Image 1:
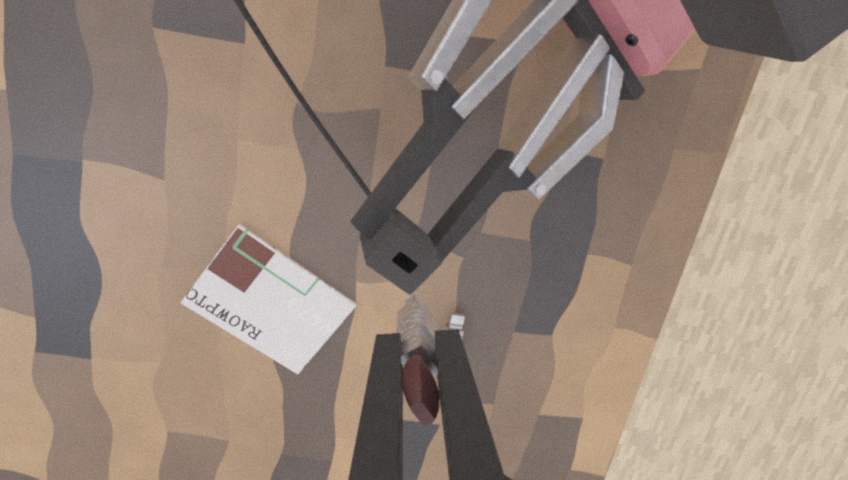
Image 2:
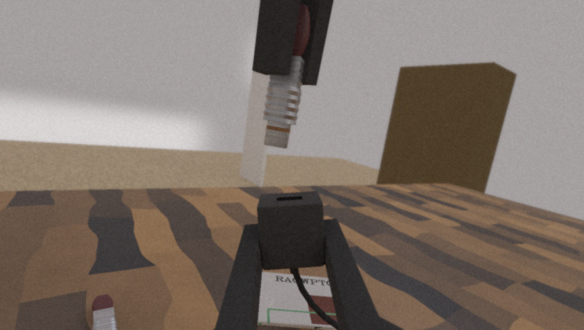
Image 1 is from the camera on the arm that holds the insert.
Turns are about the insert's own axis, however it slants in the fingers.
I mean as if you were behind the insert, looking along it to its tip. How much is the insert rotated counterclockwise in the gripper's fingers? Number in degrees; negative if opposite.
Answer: +29
